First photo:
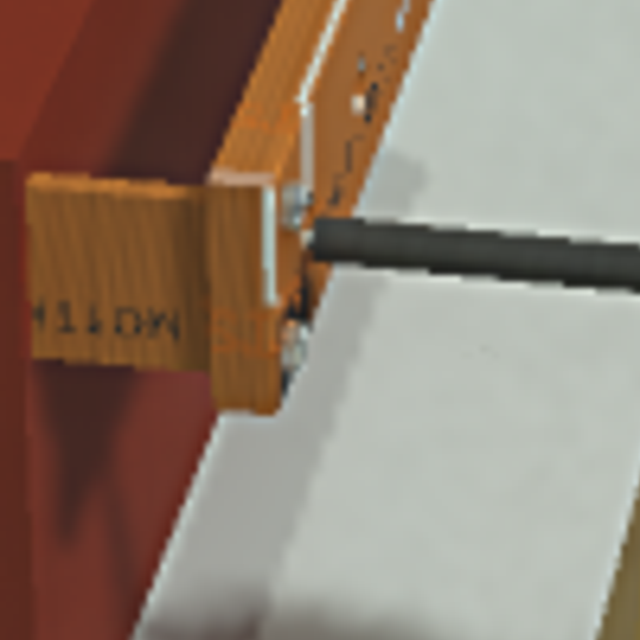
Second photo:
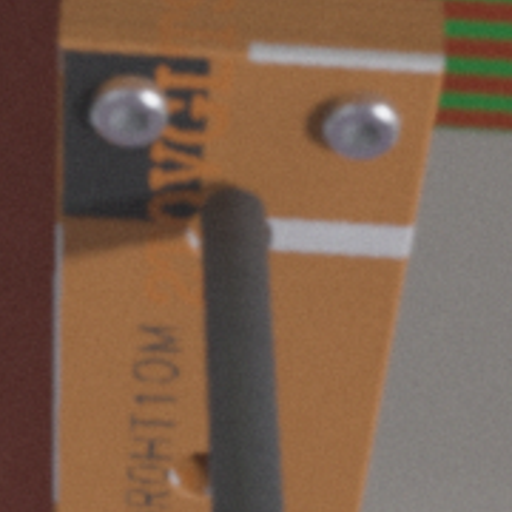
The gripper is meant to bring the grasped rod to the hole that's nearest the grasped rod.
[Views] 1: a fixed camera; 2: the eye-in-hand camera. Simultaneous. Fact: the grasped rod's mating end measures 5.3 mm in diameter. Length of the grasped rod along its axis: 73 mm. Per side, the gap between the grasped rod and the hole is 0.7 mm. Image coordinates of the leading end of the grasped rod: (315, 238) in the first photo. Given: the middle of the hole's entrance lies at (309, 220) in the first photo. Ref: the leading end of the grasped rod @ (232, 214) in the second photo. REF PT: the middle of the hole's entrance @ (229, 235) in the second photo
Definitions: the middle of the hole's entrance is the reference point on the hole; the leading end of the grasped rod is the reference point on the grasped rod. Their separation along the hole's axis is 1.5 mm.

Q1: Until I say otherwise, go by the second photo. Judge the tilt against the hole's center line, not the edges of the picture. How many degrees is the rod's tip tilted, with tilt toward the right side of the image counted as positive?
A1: -3°
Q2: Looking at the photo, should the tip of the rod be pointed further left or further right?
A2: It should be pointed further right.
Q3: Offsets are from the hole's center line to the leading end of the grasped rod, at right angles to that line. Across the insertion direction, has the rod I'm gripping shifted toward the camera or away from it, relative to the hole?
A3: It has shifted toward the camera.
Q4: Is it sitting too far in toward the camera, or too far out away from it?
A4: Too far in toward the camera
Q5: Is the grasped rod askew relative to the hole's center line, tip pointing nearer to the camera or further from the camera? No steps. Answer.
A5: further
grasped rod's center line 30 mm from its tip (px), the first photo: (579, 263)
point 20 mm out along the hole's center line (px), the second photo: (223, 431)
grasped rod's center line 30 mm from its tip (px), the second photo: (246, 493)
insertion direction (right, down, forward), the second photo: [0.04, -0.87, 0.50]
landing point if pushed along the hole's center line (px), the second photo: (233, 200)
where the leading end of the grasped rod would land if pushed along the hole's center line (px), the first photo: (302, 237)
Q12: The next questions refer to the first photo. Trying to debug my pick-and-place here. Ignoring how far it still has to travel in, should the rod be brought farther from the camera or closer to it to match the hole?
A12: Farther
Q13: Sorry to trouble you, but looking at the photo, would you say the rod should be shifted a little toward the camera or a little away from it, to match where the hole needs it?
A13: away
